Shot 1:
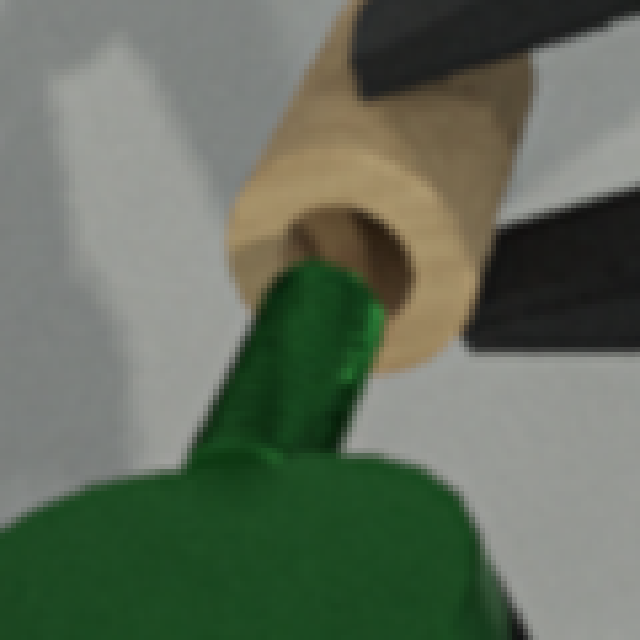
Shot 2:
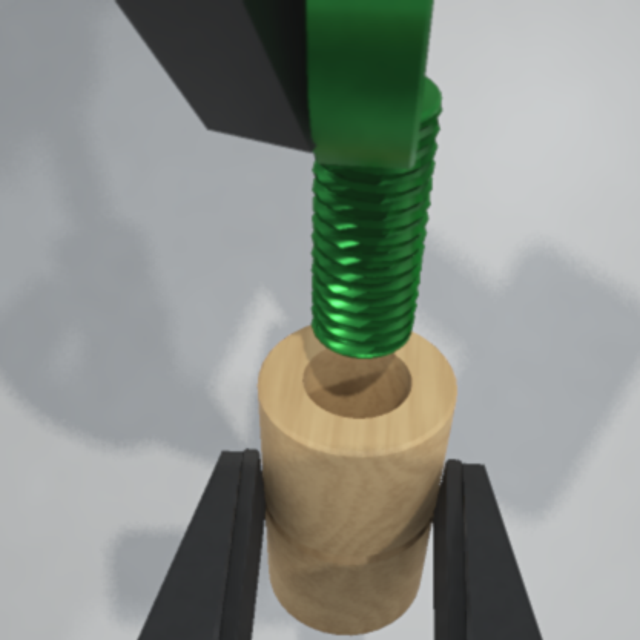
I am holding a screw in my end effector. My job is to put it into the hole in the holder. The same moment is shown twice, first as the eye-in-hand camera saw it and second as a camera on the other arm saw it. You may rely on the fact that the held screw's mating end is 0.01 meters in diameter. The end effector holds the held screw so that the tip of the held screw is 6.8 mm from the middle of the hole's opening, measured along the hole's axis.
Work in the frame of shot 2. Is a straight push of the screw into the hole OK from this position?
Yes. It's lined up and straight, so guide it straight in.
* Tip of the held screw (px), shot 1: (325, 313)
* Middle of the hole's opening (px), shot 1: (346, 266)
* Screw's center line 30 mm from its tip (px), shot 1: (212, 580)
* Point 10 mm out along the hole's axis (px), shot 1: (315, 338)
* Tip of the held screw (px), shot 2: (362, 327)
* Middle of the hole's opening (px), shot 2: (357, 379)
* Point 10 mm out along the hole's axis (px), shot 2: (362, 300)
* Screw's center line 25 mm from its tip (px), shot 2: (380, 60)
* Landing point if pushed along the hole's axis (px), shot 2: (358, 379)
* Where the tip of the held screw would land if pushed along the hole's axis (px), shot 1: (345, 264)
